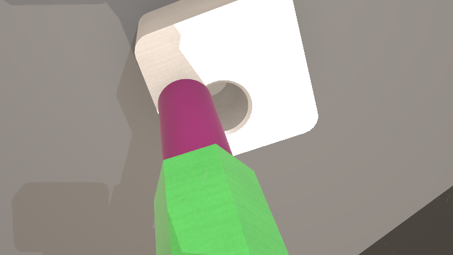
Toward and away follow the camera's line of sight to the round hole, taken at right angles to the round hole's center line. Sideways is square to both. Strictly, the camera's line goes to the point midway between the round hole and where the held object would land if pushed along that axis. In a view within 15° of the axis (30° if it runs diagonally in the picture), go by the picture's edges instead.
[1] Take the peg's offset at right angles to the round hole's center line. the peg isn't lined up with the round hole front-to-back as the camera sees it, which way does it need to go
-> back, away from the camera
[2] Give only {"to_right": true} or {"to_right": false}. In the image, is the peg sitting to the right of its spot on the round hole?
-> {"to_right": false}
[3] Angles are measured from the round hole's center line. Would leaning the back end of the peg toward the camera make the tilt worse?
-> No
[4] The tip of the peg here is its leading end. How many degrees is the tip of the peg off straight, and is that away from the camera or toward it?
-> 6.5°, toward the camera
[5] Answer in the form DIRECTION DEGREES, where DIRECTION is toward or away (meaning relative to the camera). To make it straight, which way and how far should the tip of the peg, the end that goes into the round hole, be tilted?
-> away 6.5
